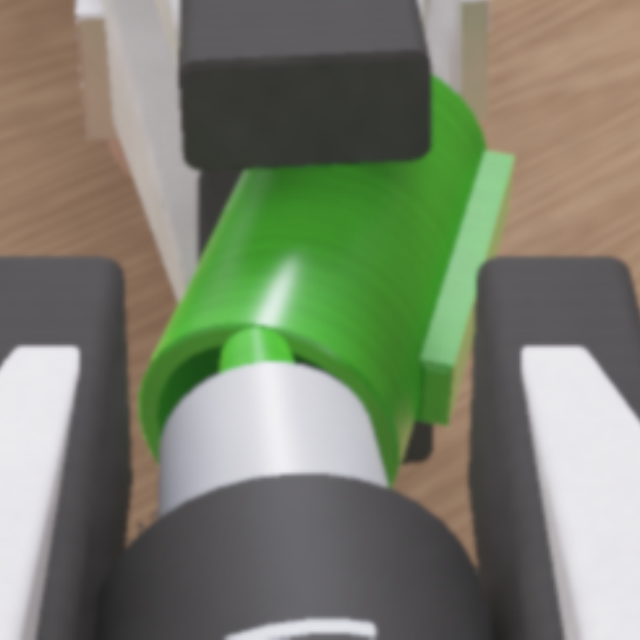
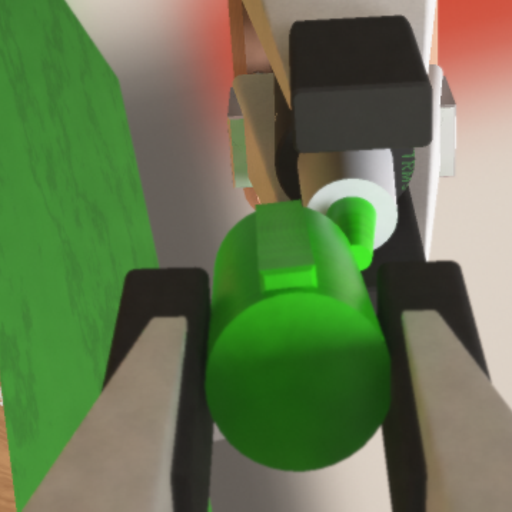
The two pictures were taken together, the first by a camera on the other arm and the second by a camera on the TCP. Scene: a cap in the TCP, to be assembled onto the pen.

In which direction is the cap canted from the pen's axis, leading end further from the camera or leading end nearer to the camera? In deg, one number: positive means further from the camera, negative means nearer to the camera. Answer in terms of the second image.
20
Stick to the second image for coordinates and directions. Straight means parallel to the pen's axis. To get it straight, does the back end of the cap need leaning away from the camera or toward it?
Away from the camera
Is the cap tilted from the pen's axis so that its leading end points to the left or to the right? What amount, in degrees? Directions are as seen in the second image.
Left, 3 deg
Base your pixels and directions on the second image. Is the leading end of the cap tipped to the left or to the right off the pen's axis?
Left
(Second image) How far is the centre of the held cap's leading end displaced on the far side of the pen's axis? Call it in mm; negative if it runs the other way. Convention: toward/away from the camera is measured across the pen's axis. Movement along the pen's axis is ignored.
-1
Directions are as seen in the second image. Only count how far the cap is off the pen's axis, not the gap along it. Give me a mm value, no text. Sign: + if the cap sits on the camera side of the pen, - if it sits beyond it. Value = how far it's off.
1
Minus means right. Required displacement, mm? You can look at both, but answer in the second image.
-10 mm
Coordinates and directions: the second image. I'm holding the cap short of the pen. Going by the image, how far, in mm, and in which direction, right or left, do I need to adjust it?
10 mm, right
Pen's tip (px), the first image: (255, 355)
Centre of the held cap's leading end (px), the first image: (265, 435)
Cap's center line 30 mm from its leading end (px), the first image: (359, 197)
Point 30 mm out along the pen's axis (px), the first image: (228, 129)
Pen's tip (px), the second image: (355, 258)
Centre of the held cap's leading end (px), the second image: (285, 273)
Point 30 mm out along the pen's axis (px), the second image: (373, 414)
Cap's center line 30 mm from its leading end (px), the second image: (296, 356)
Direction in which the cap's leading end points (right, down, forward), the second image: [-0.03, -0.14, 0.99]
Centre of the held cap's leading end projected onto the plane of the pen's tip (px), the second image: (284, 256)
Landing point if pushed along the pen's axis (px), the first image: (270, 471)
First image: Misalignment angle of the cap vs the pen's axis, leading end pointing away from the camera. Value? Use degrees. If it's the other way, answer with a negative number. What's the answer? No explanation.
1
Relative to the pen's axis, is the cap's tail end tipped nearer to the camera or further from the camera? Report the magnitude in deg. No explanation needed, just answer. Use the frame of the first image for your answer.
Nearer, 1 deg
